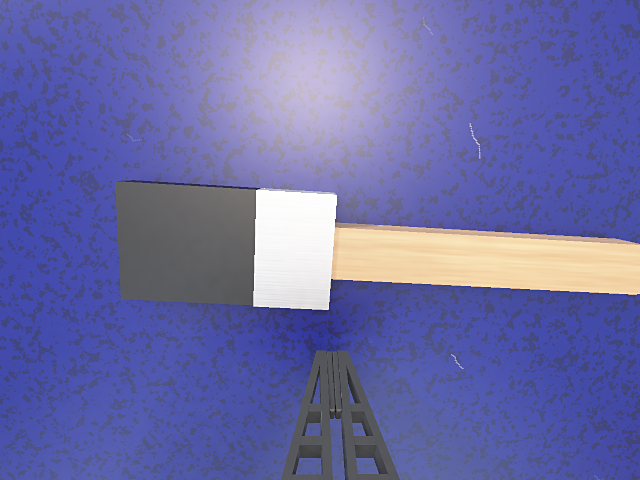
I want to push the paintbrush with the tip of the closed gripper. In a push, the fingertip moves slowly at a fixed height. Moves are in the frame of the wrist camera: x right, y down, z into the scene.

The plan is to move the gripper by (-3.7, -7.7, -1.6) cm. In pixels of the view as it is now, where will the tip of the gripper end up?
(217, 135)

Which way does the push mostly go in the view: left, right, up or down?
up

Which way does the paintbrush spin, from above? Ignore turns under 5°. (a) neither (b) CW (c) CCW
b

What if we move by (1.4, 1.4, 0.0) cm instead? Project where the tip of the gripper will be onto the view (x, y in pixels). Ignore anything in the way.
(370, 392)
